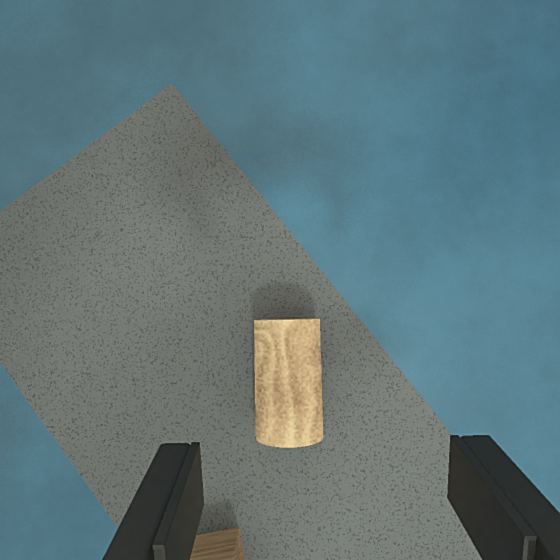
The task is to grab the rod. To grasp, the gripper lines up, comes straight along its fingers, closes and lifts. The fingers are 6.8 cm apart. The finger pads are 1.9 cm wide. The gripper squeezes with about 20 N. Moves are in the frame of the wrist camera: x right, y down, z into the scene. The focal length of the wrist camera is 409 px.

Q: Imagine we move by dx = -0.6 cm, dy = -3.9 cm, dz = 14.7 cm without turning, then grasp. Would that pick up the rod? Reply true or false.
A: false
